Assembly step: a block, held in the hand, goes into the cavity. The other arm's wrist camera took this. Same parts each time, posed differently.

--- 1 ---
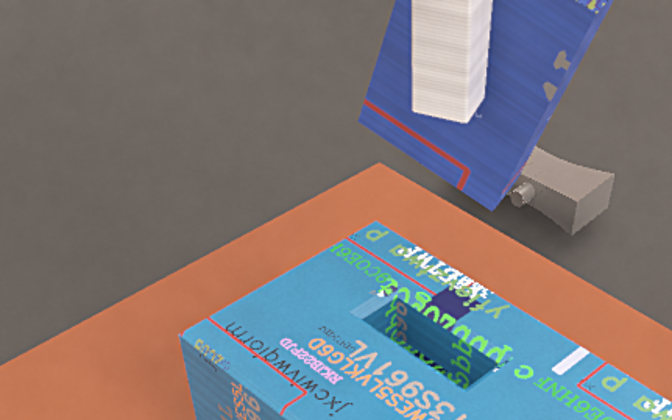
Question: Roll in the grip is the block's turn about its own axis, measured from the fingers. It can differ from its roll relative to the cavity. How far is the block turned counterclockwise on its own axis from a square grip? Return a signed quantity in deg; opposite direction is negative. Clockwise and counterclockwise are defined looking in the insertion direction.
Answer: -6
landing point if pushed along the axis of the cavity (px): (430, 316)

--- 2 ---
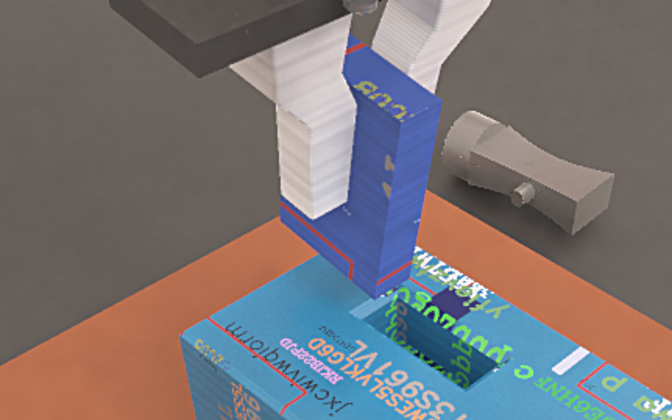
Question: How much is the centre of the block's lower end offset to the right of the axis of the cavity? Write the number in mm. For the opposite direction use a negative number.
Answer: -18.2
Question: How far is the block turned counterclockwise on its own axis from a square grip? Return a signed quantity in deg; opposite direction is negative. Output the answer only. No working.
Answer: 0
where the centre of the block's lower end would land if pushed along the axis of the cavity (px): (345, 287)

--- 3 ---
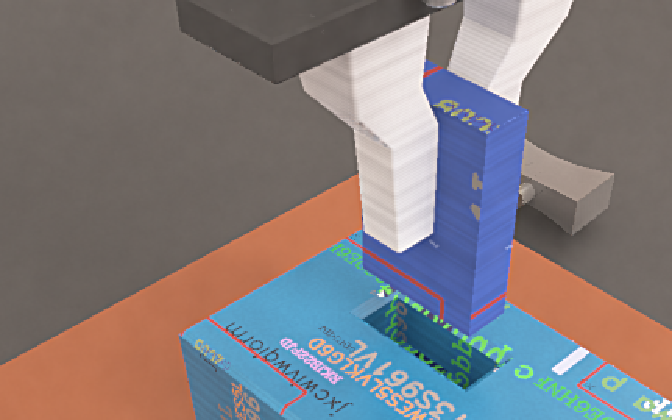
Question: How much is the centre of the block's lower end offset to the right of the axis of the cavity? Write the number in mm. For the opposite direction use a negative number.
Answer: 0.0
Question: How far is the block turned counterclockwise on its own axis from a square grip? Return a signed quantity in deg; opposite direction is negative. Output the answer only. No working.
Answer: 0
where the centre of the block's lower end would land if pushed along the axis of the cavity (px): (429, 334)
